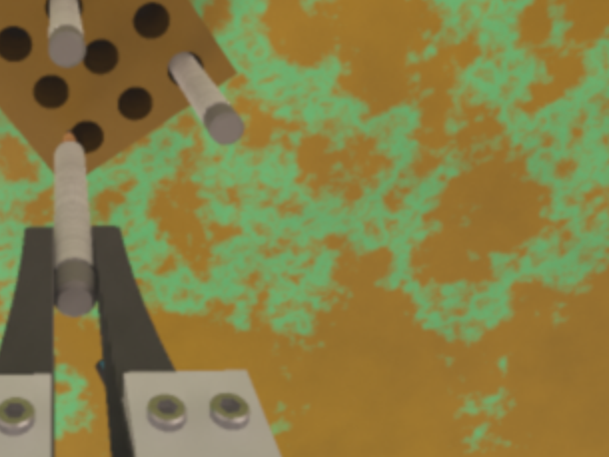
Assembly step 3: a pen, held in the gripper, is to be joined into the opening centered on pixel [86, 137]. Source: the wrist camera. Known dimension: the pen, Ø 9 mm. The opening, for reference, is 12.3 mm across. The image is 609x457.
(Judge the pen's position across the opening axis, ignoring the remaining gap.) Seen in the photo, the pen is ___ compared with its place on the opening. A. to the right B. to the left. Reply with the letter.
B

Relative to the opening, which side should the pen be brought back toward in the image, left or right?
Right

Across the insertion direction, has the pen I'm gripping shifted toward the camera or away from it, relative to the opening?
It has shifted toward the camera.

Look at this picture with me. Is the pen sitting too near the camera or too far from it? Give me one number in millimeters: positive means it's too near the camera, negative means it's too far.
+4 mm
